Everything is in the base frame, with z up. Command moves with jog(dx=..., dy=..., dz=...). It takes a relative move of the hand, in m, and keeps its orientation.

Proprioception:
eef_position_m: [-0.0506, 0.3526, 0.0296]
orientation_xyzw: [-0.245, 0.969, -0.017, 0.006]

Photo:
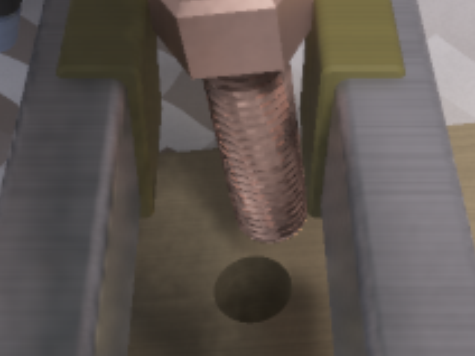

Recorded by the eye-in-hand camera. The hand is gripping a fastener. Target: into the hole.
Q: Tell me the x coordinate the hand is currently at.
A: -0.0506
